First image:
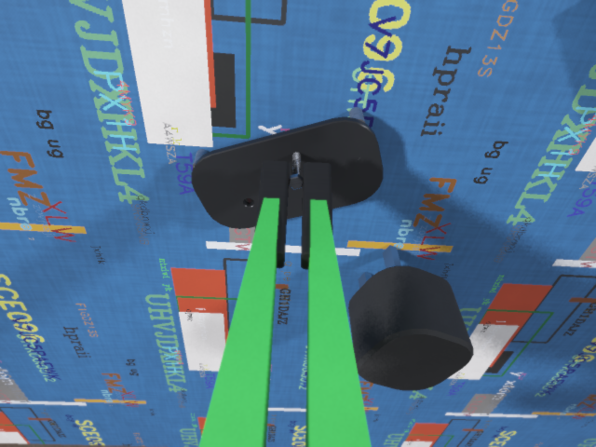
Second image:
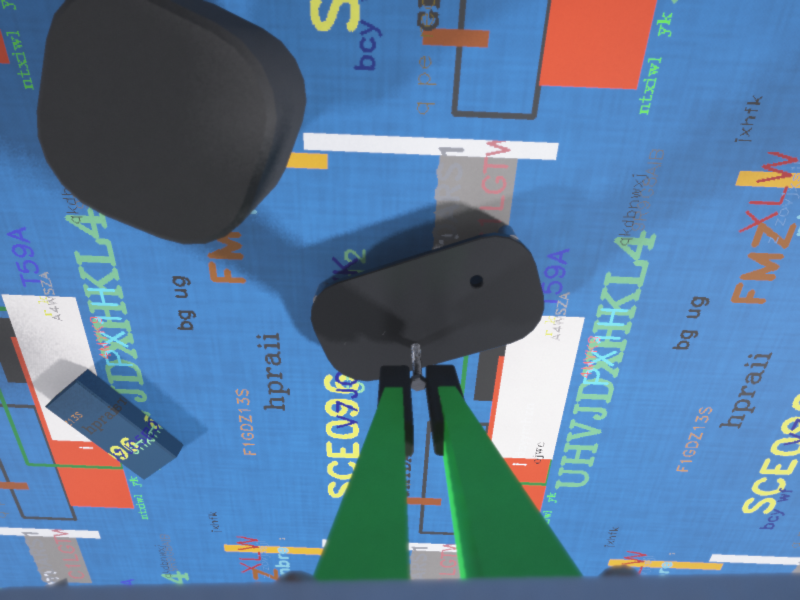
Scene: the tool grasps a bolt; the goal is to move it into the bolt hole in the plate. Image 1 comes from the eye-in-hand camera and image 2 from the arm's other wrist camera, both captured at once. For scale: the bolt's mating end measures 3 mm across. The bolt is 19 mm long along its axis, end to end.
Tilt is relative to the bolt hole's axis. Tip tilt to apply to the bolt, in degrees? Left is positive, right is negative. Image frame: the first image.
+2°

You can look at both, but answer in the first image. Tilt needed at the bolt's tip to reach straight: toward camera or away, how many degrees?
Toward, 4°

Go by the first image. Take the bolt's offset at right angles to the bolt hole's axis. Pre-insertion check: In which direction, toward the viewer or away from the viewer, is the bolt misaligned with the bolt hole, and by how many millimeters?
Toward the viewer, 24 mm

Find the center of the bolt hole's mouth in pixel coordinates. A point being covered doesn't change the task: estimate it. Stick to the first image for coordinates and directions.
(248, 202)

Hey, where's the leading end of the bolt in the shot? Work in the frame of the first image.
(296, 155)

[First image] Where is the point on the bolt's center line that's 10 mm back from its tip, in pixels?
(296, 169)

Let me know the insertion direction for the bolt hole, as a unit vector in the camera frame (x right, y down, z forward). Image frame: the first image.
[-0.01, -0.67, 0.74]

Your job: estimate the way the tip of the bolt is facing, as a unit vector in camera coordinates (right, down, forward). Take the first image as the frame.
[0.02, -0.61, 0.79]

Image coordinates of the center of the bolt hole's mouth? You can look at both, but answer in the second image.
(476, 281)

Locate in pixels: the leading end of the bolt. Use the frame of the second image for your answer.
(415, 346)

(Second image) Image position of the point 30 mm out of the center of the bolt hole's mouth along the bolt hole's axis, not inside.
(490, 330)

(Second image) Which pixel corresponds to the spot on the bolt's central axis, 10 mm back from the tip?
(416, 365)

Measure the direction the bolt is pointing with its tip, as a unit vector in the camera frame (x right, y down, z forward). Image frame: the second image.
[-0.01, -0.51, 0.86]

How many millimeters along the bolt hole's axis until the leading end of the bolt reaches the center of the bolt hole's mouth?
0 mm

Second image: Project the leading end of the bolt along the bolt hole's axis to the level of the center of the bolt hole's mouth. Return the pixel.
(415, 346)

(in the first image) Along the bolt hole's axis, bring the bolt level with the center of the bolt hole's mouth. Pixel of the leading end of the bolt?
(296, 155)
